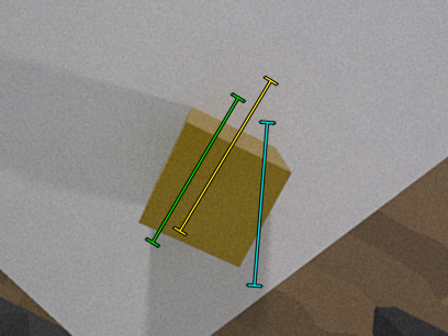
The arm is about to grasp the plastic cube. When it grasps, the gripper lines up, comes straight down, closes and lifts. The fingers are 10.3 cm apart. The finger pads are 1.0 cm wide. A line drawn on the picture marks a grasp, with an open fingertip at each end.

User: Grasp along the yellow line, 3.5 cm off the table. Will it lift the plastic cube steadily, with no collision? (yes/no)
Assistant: yes
